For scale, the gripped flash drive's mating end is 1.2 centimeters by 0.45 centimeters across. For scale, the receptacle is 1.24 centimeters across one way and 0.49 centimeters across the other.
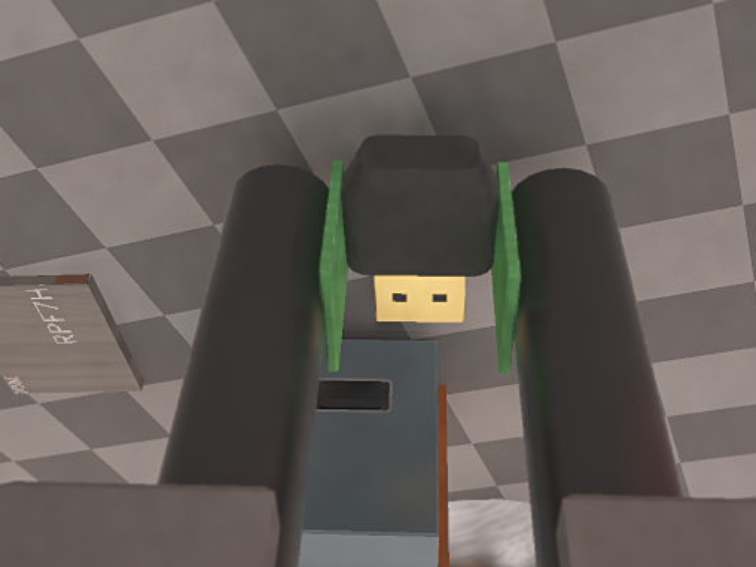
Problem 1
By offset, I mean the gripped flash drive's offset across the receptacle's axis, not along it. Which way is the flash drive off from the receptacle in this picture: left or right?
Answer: right

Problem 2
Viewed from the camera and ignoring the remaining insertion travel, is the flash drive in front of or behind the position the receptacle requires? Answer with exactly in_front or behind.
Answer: in_front
